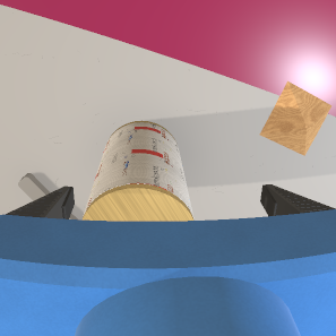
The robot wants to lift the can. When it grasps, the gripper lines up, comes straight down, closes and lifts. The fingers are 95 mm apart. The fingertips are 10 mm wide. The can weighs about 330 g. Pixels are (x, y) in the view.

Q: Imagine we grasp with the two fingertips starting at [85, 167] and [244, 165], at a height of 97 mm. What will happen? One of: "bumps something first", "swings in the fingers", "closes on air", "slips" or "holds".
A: slips
